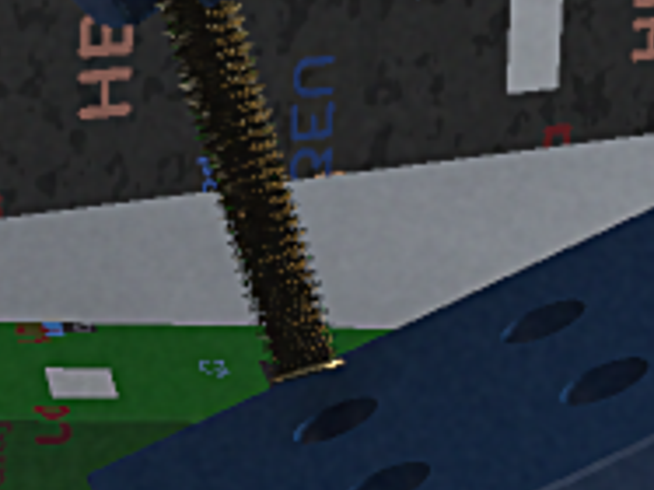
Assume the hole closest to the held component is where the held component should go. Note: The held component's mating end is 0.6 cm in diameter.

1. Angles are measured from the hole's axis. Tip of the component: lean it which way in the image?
Right
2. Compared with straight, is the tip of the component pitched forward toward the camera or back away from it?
The tip is pitched forward toward the camera.
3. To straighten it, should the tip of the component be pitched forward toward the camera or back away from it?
The tip should be pitched back away from the camera.
